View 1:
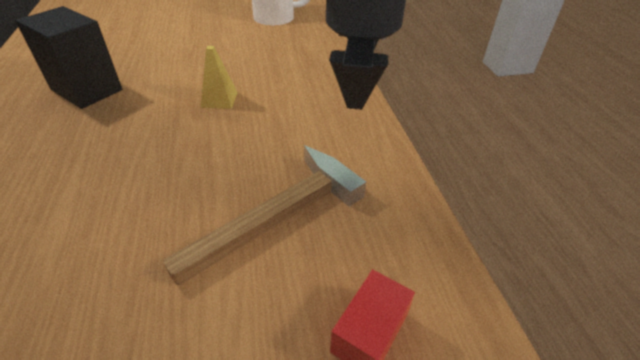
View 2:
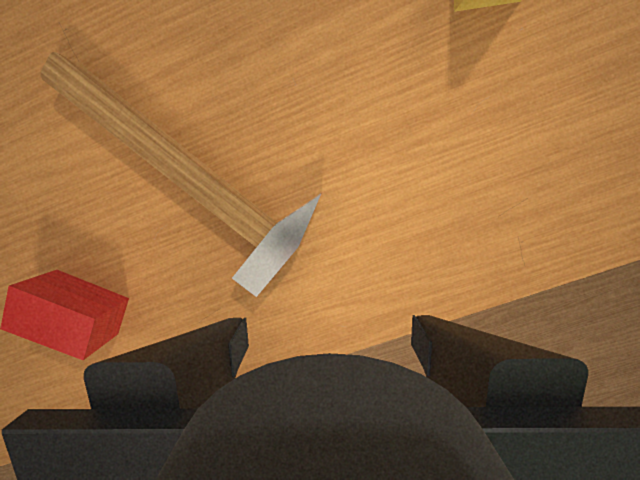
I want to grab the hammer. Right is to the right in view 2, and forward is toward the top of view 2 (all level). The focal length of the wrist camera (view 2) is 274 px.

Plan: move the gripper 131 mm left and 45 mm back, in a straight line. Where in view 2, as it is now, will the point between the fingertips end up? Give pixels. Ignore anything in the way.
(26, 420)

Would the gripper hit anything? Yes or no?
No
